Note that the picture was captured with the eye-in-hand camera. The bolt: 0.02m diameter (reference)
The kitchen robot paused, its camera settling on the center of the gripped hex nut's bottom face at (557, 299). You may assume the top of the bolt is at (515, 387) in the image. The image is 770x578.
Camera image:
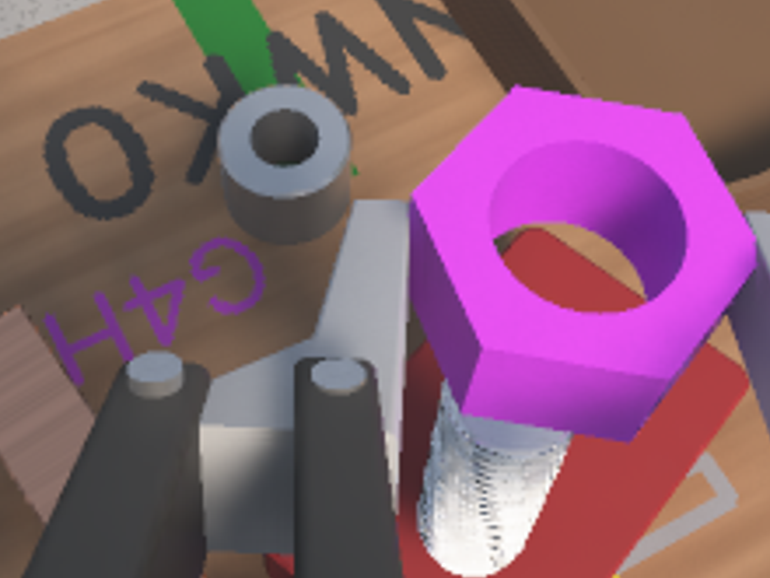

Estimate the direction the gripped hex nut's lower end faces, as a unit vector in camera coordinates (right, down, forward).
[-0.08, 0.50, 0.86]
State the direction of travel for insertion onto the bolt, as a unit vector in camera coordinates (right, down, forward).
[-0.04, 0.48, 0.87]
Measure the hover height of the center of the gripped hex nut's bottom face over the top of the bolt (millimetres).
32
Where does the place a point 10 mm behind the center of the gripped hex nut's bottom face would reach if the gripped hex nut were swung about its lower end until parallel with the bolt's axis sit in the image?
(571, 259)
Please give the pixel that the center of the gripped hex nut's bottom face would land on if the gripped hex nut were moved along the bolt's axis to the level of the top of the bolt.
(522, 402)
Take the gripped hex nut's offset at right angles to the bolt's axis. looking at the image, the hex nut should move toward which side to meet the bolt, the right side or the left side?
the left side
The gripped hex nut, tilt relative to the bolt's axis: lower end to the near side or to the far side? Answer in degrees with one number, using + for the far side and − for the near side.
-2
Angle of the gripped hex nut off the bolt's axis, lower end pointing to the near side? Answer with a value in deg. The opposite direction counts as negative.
+2
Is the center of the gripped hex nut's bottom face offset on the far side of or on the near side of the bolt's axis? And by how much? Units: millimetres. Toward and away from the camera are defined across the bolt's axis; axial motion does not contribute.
2 mm to the near side
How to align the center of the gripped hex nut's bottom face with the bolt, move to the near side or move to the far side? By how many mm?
2 mm to the far side
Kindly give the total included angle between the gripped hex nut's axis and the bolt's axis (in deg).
3
